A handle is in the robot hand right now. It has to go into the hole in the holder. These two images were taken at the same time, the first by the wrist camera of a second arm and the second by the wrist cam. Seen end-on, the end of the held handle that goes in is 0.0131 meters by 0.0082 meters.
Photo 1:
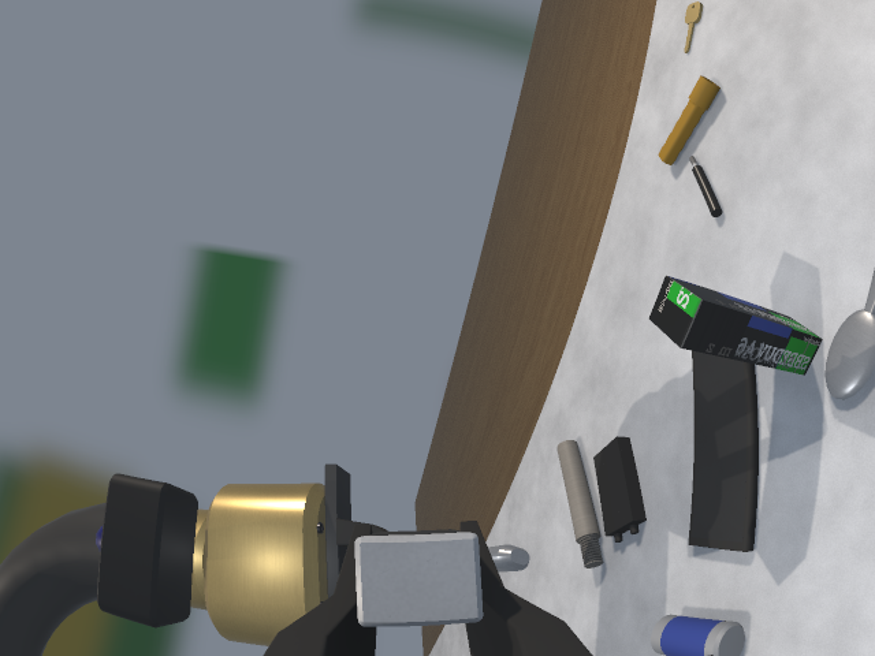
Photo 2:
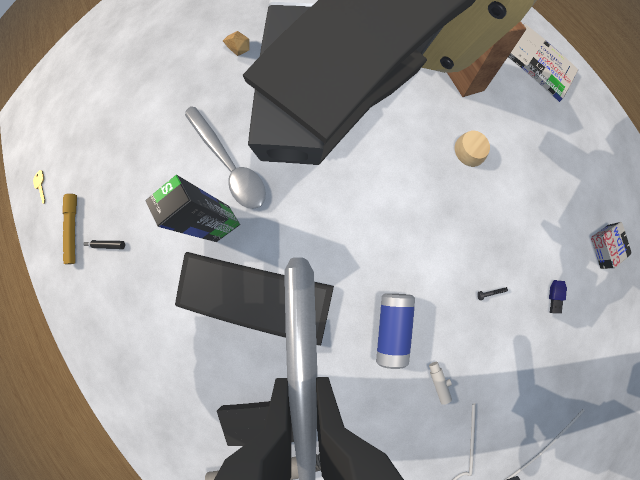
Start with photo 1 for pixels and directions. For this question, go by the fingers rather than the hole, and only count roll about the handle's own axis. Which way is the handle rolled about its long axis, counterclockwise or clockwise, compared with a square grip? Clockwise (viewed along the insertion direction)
counterclockwise
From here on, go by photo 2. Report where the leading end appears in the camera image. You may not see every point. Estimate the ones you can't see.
(299, 259)
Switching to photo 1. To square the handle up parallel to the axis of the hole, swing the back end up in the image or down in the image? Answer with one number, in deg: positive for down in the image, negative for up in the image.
-6
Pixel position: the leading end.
(520, 556)
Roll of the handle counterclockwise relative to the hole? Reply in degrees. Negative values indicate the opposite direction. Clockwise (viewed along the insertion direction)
22
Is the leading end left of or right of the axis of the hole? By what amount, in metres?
right, 0.034 m
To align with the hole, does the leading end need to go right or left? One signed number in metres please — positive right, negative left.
-0.034
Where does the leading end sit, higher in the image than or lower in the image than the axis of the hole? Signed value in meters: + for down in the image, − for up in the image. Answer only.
0.003
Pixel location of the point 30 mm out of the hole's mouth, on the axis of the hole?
(417, 552)
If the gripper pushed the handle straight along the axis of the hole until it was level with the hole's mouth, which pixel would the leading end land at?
(544, 563)
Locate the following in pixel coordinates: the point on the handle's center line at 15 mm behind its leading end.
(497, 559)
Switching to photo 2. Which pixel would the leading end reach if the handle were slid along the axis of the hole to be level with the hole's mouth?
(305, 175)
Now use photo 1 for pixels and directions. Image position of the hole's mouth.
(417, 559)
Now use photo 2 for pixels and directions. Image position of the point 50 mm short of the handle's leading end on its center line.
(303, 405)
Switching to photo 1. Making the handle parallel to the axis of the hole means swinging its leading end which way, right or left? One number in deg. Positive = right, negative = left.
-20
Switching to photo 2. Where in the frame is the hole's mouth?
(287, 155)
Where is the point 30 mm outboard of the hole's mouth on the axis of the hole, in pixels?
(278, 280)
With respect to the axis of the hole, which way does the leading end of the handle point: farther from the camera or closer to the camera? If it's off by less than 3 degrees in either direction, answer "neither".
farther
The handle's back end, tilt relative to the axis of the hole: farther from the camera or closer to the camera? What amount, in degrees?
closer, 21 degrees
